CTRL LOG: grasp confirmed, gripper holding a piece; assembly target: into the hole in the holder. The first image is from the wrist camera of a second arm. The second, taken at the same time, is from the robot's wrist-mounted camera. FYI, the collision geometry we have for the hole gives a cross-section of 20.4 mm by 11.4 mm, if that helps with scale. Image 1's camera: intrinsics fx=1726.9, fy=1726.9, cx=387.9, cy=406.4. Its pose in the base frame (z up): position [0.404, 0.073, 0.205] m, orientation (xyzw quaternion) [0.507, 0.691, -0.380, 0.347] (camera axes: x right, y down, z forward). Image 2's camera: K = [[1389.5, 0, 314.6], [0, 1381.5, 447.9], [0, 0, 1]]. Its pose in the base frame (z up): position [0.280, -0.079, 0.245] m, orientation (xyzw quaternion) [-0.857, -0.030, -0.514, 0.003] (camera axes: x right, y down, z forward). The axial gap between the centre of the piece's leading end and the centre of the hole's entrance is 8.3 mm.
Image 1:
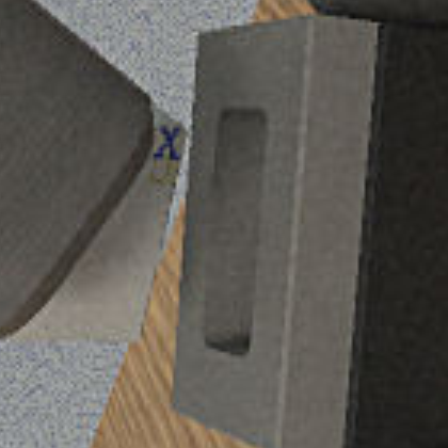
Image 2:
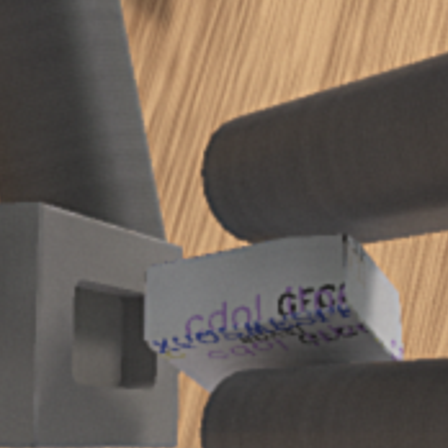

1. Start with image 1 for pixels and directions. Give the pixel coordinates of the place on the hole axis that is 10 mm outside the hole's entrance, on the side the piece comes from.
(117, 222)

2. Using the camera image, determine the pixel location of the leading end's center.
(138, 218)

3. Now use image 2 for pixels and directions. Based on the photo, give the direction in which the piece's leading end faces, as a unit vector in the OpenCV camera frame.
[-0.93, 0.15, 0.32]

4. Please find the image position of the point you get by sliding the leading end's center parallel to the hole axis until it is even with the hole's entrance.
(116, 335)

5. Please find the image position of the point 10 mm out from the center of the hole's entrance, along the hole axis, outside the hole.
(198, 338)

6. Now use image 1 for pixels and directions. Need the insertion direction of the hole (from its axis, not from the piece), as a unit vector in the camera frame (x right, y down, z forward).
[0.89, 0.03, 0.45]

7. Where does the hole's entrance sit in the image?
(233, 231)

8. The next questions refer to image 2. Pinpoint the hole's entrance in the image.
(117, 337)

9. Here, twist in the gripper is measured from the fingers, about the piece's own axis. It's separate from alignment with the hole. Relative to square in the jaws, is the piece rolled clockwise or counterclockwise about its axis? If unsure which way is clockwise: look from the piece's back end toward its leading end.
Clockwise

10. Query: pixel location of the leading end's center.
(183, 336)

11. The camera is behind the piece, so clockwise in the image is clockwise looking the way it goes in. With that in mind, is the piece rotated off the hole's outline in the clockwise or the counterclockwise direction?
It's rotated off in the clockwise direction.

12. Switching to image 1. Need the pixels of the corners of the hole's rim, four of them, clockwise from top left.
(218, 108), (269, 106), (249, 360), (200, 345)

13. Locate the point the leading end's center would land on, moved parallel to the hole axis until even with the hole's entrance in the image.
(234, 226)

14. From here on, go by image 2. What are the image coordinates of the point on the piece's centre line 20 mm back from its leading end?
(353, 302)

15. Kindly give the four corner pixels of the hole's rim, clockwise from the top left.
(74, 277), (158, 296), (156, 390), (71, 384)

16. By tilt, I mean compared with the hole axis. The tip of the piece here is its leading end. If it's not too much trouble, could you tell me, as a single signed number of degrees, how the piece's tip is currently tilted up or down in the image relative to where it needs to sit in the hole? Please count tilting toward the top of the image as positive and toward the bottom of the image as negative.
-11°
